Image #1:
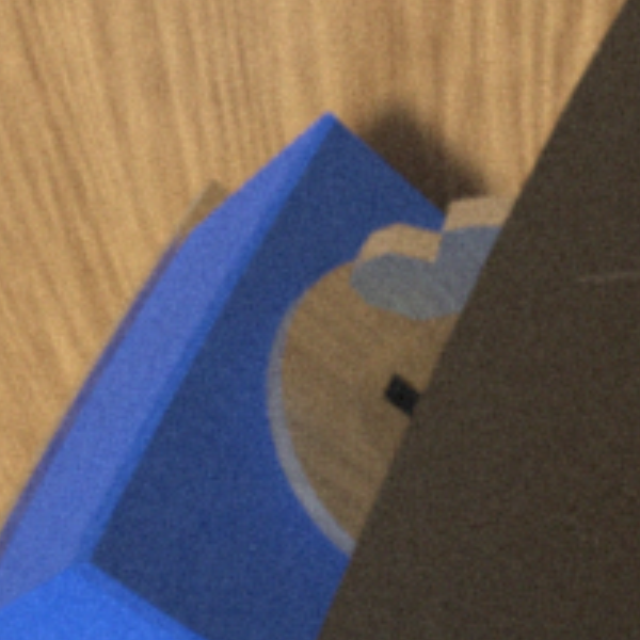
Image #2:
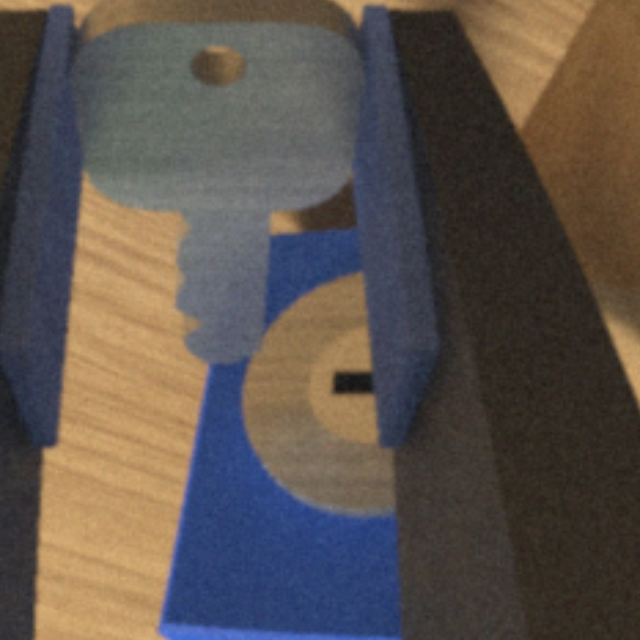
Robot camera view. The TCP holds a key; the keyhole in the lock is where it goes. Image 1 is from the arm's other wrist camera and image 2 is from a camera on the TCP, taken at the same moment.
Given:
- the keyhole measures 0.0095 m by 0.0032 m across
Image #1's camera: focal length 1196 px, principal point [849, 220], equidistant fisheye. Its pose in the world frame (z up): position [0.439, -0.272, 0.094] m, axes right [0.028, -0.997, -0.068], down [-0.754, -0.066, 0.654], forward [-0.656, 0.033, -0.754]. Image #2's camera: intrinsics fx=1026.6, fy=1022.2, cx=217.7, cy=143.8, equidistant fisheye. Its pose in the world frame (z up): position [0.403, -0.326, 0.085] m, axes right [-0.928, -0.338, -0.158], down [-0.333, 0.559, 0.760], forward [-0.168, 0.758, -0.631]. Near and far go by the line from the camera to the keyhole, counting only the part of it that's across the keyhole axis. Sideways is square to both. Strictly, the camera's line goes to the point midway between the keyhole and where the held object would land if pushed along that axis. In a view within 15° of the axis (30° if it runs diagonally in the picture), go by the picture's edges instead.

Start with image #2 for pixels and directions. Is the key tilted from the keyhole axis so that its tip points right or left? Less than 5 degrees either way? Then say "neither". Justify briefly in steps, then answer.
Tip at [218, 353]
30 mm back along its center line: [218, 177]
If it were straight, that would be at [111, 179]
The difference has a component of 96.6 px right
At about 11.92 px/mm, that's 96.6 / 11.92 = 8.1 mm
Its rear end leans asin(8.1 / 30) = 16° that way, so its tip points left
So: Left

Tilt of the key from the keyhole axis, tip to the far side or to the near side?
Far side

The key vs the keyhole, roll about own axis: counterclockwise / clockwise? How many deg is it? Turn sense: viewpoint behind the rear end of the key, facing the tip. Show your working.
Across its tip, its midline runs from [205, 353] to [230, 353]
Matched to the keyhole, that would run from [205, 351] to [230, 354]
So it's rolled about 9° counterclockwise
So: 9 degrees counterclockwise

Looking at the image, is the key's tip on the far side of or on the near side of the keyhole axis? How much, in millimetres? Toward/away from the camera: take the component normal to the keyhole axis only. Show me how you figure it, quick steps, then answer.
Image #2: tip at [218, 353], keyhole at [373, 382]
Image #1: tip at [362, 280], keyhole at [427, 415]
Let g be the gap along the axis, d the offset away from image #2's camera, and s the offset to the right in image #2
s ≈ -13.7 mm
In image #2 it looks 8.9 mm out along the axis: 0.5 g + 0.86 d + 0.1 s = 8.9
In image #1 it looks -11.6 mm across the axis (down is positive): -0.89 d + 0.46 s = -11.6
Solving: g = 10.3 mm, d = 6.0 mm
So: 6.0 mm to the far side
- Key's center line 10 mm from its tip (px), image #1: [465, 255]
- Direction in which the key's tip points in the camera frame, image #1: [-0.95, 0.21, 0.24]
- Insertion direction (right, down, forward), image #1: [-0.81, 0.41, 0.43]
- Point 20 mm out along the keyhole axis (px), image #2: [336, 286]
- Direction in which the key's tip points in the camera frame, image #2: [0.00, 0.65, 0.76]
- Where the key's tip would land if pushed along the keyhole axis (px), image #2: [245, 397]
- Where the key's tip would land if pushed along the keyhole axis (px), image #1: [293, 328]

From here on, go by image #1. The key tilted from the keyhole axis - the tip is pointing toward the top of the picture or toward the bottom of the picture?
Up

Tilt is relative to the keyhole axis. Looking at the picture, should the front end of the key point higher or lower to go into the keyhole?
lower
